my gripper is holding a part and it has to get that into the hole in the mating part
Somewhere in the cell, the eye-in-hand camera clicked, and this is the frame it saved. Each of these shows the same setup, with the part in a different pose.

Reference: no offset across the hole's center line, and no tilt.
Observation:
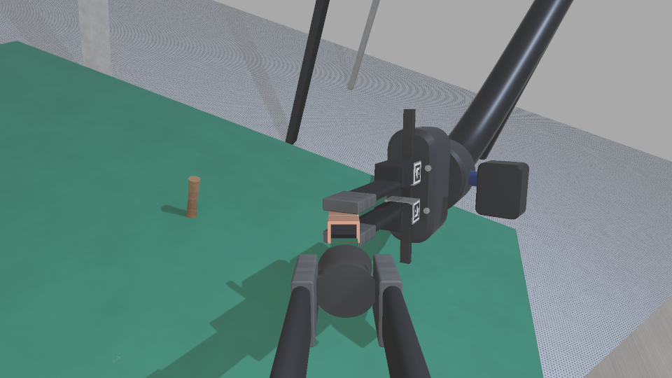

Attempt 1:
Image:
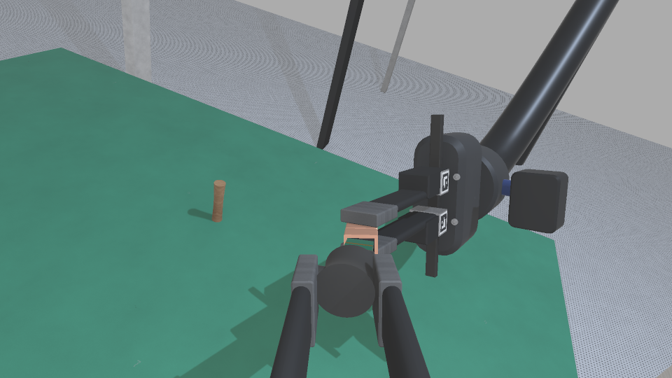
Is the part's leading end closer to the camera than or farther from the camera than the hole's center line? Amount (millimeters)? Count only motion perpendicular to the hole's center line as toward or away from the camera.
Closer, 3 mm

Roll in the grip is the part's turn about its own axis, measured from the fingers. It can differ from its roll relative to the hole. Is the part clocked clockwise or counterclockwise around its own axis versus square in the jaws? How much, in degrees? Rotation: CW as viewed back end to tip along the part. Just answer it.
Clockwise, 5°

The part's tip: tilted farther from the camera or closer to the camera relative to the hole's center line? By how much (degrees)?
0°

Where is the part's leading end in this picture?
(360, 247)

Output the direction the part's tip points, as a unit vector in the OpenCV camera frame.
[0.17, -0.17, 0.97]

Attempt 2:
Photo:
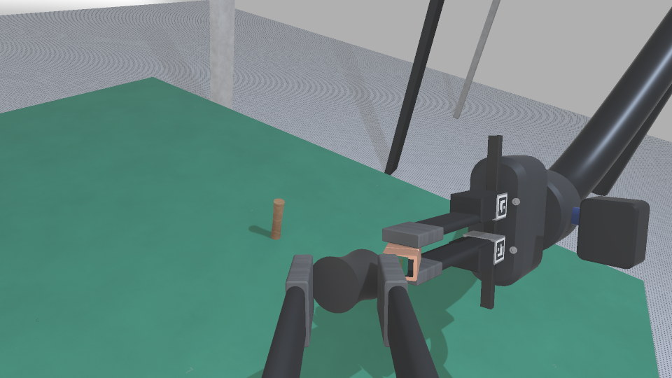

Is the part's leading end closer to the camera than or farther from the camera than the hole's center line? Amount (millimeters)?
Closer, 3 mm

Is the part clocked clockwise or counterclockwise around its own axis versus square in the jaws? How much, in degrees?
Clockwise, 3°

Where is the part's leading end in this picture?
(395, 263)

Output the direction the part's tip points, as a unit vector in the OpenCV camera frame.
[0.57, 0.00, 0.82]

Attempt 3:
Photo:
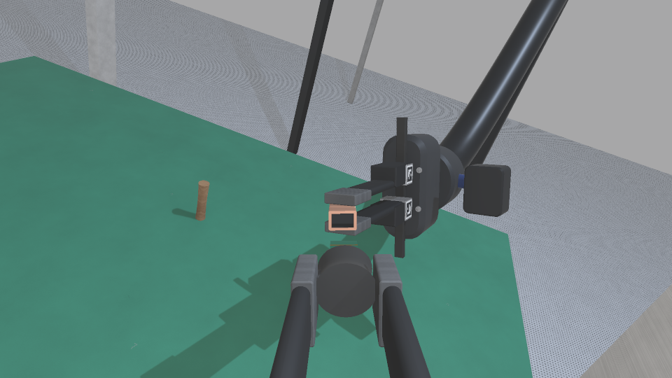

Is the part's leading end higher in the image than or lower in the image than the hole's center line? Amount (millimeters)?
0 mm

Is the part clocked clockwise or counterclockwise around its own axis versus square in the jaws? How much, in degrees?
0°

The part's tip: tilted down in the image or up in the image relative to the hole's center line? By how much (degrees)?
0°

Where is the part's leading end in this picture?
(343, 248)

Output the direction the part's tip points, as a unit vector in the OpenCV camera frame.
[0.00, -0.16, 0.99]

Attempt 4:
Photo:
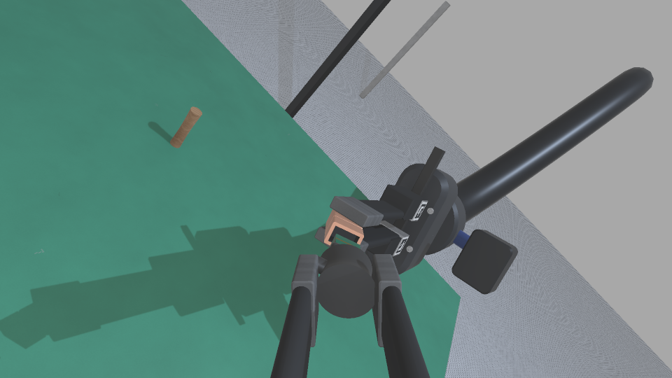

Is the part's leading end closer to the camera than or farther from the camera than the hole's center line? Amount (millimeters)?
0 mm

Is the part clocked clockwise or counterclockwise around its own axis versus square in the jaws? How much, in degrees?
Clockwise, 27°

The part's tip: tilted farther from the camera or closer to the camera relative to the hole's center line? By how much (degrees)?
0°

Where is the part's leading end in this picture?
(344, 245)

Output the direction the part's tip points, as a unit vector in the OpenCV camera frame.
[0.01, -0.19, 0.98]

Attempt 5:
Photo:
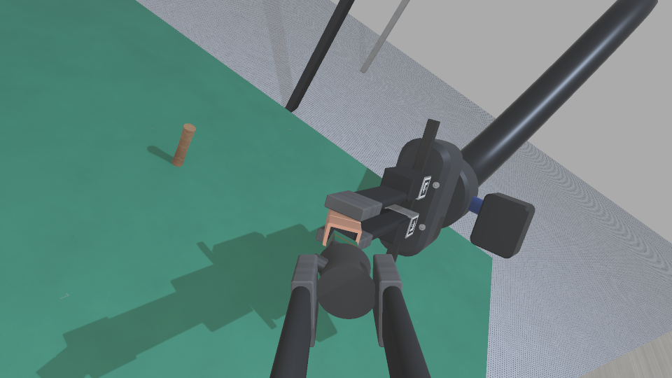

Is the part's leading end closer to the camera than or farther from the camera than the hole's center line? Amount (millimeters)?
0 mm

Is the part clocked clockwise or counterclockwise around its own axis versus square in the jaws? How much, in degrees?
Clockwise, 30°

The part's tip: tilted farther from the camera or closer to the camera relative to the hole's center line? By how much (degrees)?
0°

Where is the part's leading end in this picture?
(341, 242)

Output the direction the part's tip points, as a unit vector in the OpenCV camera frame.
[-0.02, -0.23, 0.97]

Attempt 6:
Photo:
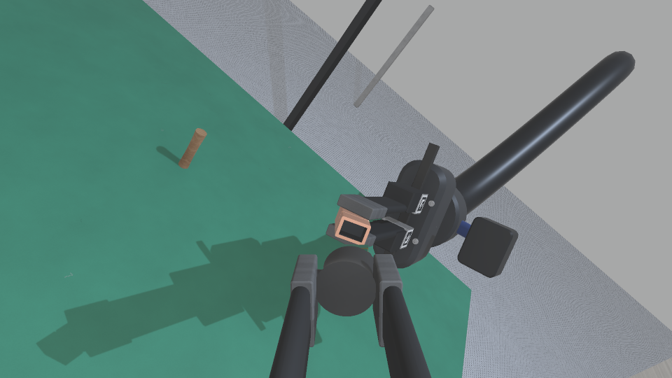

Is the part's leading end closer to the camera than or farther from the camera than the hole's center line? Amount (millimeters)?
Farther, 2 mm

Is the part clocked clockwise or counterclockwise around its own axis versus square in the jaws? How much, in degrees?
Counterclockwise, 1°

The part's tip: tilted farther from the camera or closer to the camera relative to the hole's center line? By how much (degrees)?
Farther, 4°

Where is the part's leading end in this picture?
(355, 252)

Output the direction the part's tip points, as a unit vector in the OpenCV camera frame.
[0.12, -0.11, 0.99]

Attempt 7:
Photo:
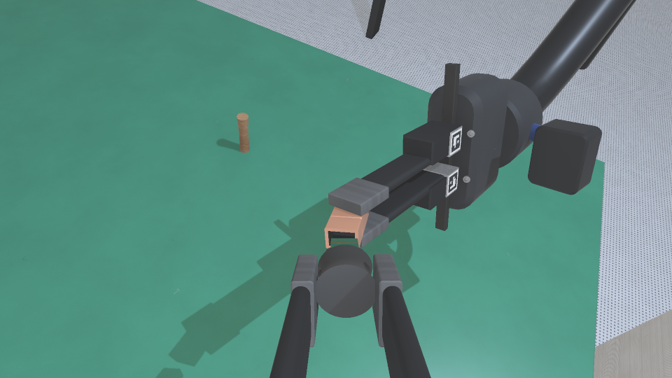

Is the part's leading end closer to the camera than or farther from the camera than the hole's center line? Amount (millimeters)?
Closer, 4 mm

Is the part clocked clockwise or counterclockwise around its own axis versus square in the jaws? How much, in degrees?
Clockwise, 1°

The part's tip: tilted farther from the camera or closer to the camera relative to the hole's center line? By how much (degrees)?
Farther, 19°

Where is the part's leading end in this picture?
(344, 245)

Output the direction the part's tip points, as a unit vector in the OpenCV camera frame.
[0.01, -0.19, 0.98]
